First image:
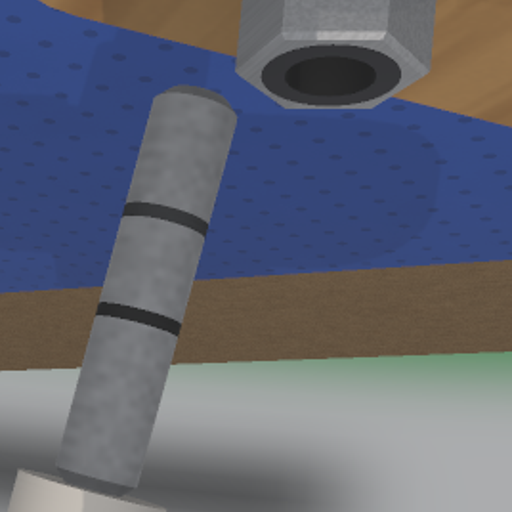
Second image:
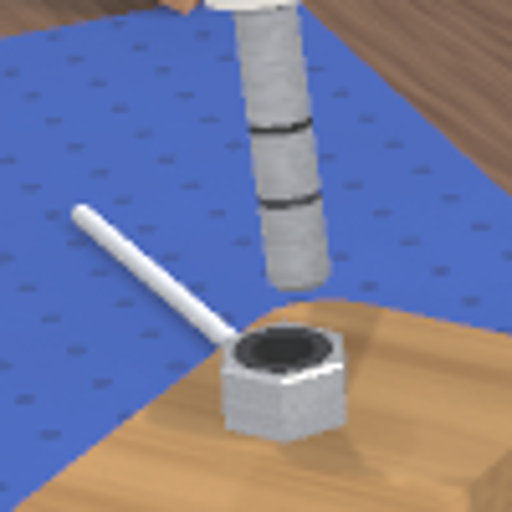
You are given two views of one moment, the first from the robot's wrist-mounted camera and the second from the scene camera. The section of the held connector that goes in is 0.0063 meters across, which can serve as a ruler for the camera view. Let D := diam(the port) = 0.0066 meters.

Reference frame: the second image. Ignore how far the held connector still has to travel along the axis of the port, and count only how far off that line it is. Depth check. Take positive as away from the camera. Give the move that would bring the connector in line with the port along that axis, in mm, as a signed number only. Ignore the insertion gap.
-9
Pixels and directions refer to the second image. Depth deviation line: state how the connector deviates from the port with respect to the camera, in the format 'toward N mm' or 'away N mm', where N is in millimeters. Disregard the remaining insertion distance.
away 9 mm
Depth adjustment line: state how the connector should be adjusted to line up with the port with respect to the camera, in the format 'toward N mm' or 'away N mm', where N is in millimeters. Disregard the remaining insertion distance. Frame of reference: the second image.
toward 9 mm
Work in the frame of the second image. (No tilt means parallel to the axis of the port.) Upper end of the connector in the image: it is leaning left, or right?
left
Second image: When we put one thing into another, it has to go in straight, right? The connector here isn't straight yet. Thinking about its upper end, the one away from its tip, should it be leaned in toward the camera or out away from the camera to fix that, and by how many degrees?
In toward the camera, 10 degrees.
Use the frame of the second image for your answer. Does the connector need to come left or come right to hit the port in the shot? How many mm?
Left, 2 mm
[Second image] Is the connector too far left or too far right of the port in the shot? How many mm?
Right, 2 mm
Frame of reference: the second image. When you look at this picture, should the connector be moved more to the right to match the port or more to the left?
left
